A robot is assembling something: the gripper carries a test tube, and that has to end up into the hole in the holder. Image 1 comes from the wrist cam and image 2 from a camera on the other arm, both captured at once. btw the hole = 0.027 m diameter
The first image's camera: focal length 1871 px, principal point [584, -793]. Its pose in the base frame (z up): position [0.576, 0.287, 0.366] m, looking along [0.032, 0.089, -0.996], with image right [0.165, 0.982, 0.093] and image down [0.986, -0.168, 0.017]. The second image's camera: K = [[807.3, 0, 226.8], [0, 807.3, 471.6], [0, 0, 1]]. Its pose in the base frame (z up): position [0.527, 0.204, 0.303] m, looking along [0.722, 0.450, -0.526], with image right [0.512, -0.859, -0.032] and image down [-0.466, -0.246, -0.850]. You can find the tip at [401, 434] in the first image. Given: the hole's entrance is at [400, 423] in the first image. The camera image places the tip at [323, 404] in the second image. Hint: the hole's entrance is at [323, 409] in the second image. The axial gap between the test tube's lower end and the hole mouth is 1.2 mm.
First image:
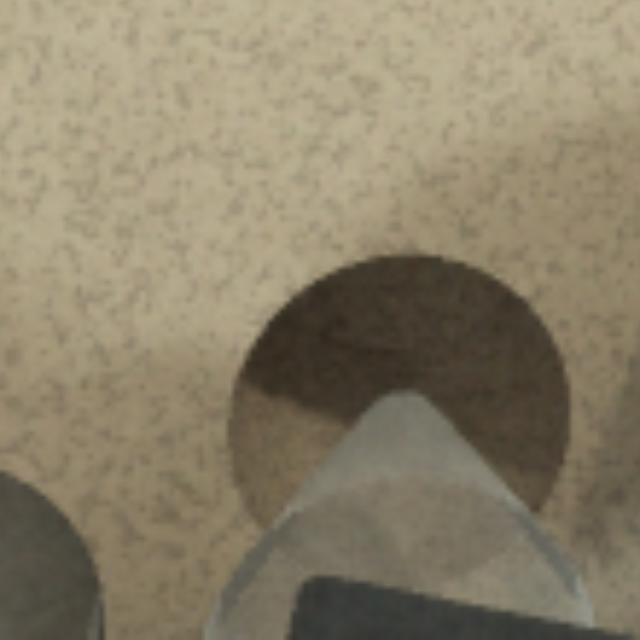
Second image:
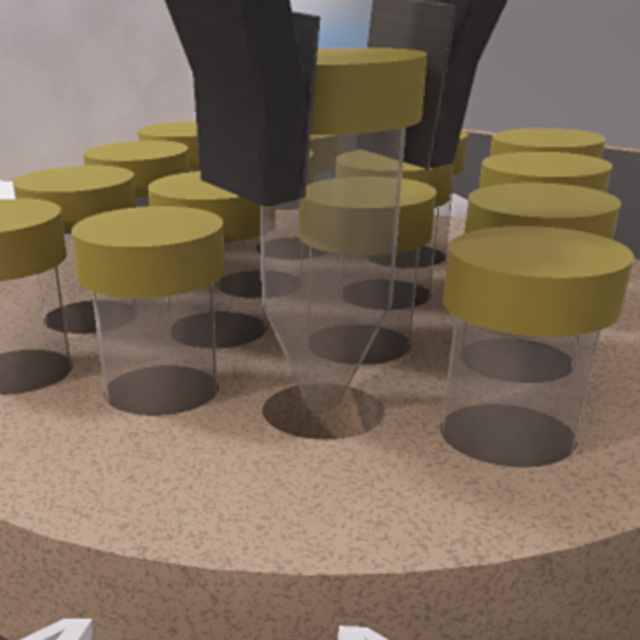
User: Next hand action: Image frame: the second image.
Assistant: It's lined up and straight, so guide it straight in.
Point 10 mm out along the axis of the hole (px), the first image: [400, 513]
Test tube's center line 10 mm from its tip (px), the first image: [400, 525]
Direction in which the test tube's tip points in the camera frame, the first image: [-0.09, -0.02, 1.00]
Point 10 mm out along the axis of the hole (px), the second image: [324, 368]
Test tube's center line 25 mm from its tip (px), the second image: [326, 295]
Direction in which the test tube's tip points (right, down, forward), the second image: [0.03, 0.85, 0.53]
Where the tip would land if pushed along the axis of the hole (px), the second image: [322, 409]
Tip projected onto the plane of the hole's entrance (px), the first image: [401, 423]
